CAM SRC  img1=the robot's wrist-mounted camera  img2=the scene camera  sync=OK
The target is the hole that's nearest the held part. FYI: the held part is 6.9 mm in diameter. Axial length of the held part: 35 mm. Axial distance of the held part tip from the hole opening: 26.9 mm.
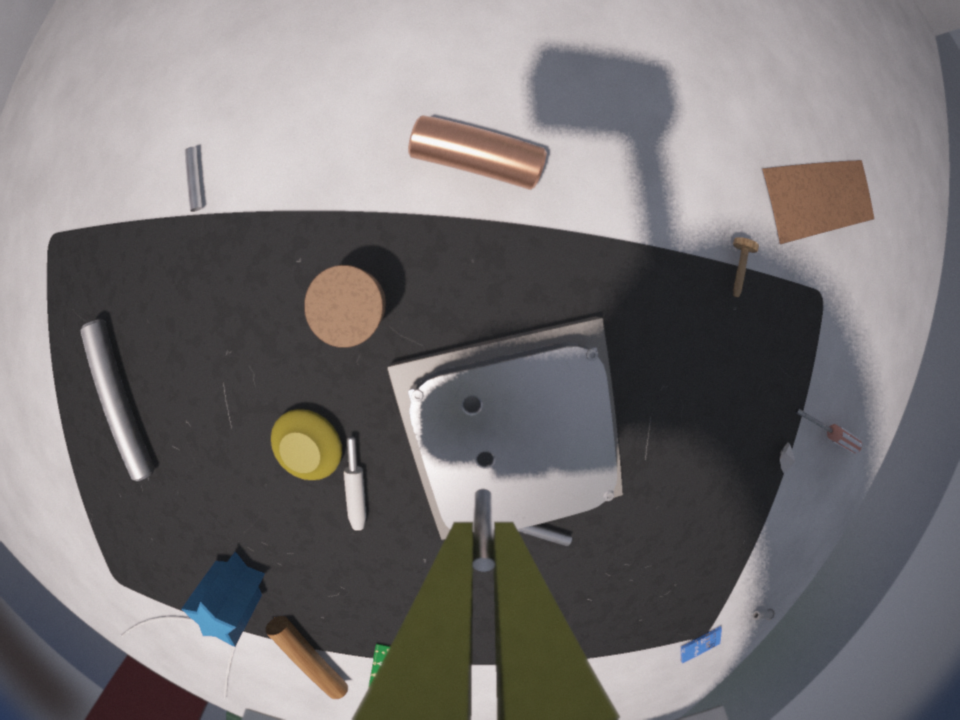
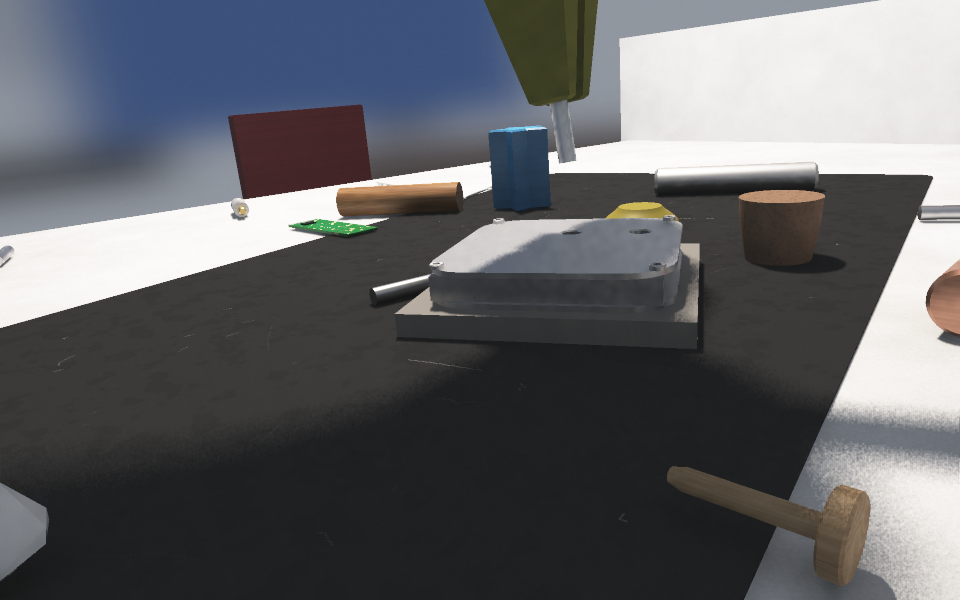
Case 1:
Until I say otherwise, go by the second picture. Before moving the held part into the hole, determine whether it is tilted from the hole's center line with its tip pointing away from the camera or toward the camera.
Toward
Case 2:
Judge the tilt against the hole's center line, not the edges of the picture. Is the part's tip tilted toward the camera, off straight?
Yes.
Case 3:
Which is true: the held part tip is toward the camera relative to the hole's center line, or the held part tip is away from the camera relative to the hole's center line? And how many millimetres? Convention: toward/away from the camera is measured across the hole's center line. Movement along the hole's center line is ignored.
Away, 3.4 mm
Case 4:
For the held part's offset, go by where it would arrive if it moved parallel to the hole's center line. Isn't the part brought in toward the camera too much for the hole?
No
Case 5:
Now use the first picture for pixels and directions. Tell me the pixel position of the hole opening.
(485, 460)
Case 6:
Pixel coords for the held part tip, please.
(482, 495)
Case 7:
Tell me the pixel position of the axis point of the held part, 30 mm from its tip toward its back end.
(483, 553)
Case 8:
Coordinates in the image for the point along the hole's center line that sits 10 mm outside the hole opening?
(487, 470)
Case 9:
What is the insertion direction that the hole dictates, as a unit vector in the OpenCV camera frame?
[-0.06, -0.21, 0.98]
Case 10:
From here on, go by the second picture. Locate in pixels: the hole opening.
(571, 232)
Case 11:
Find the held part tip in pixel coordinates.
(567, 162)
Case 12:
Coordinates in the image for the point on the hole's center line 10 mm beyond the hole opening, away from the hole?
(570, 207)
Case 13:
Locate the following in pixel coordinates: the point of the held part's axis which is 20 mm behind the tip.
(559, 109)
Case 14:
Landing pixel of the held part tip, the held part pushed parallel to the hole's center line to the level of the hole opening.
(570, 230)
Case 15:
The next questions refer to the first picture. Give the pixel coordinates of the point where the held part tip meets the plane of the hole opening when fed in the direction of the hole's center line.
(478, 463)
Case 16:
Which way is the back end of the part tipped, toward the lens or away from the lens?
Away from the lens
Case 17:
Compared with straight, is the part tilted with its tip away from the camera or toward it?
It's tilted with its tip toward the camera.
